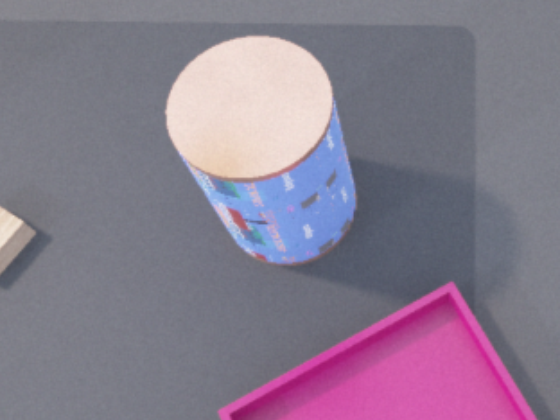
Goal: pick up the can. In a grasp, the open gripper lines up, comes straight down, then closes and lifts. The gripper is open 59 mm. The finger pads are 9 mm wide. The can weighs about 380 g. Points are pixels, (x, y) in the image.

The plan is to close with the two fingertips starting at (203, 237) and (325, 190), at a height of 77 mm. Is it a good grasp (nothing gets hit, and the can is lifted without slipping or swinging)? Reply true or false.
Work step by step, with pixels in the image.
Way in: clear.
The fingers overlap it by 33 mm from their tips.
They meet a corner or a slope.
That's too steep for friction to hold.
Answer: false
